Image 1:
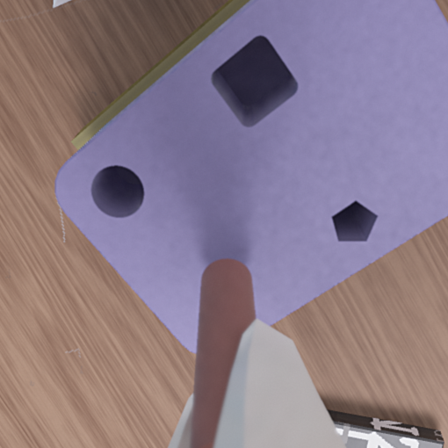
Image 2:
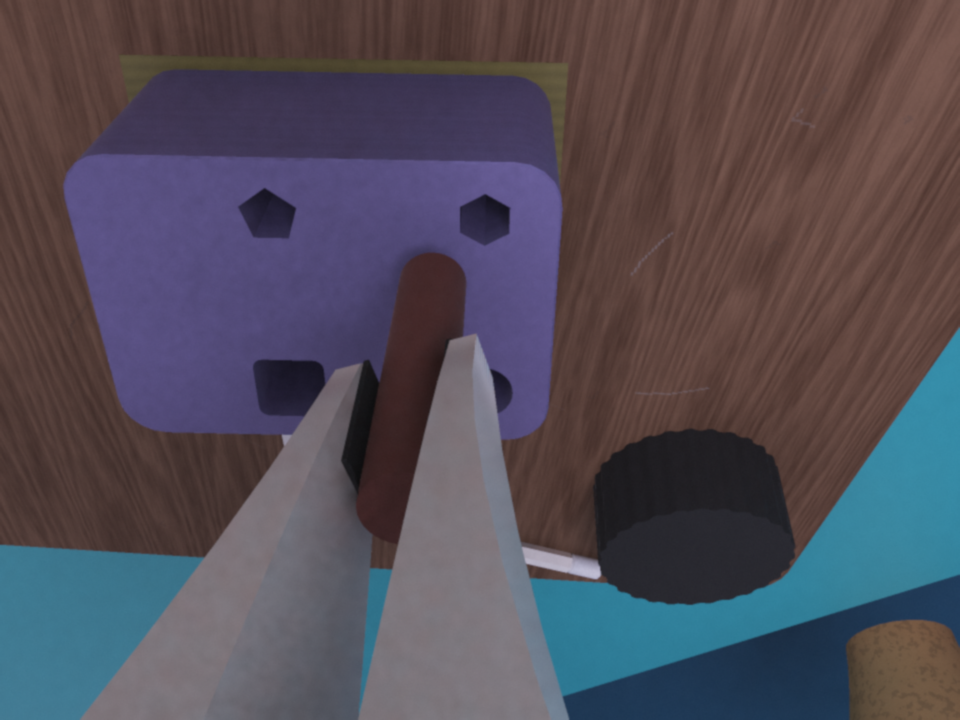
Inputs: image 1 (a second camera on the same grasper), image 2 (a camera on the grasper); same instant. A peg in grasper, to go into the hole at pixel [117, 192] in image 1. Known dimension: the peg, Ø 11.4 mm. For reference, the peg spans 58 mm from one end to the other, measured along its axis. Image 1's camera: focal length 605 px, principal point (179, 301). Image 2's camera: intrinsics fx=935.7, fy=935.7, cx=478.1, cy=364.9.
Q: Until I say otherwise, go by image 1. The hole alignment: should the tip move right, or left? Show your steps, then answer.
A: Tip at (226, 281), hole at (117, 192)
Gap along the axis ≈ 7.7 mm
Pushed straight in, it lands at (227, 267)
Its miss has a component of 126.5 px right
Scale that way ≈ 4.38 px/mm
Offset = 126.5 / 4.38 = 28.9 mm
Answer: left
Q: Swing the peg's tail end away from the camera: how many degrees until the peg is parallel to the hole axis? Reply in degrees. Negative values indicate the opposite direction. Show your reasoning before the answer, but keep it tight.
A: Tip at (226, 281)
30 mm back along its center line: (227, 358)
If it were straight, that would be at (222, 352)
The difference has a component of 4.4 px away from the camera
At about 4.85 px/mm, that's 4.4 / 4.85 = 0.9 mm
Its tail end leans asin(0.9 / 30) = 2° that way, so its tip points towards the camera
Answer: -2
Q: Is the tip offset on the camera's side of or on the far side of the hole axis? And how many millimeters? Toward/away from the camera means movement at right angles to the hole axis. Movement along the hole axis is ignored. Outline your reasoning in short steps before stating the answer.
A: Image 1: tip at (226, 281), hole at (117, 192)
Image 2: tip at (433, 282), hole at (481, 392)
Let g be the gap along the axis, d the offset away from image 1's camera, and s the offset to the right in image 1
s ≈ 28.9 mm
In image 1 it looks 3.2 mm out along the axis: 0.34 g + 0.89 d - 0.29 s = 3.2
In image 2 it looks -18.5 mm out along the axis: 0.61 g - 0.47 d - 0.64 s = -18.5
Solving: g = 7.7 mm, d = 10.1 mm
Answer: far side, 10.1 mm
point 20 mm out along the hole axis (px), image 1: (98, 221)
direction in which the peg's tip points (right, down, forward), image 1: [0.06, -0.48, 0.87]
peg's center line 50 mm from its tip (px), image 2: (409, 468)
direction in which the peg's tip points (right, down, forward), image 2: [0.02, -0.54, 0.84]
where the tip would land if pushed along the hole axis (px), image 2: (435, 260)
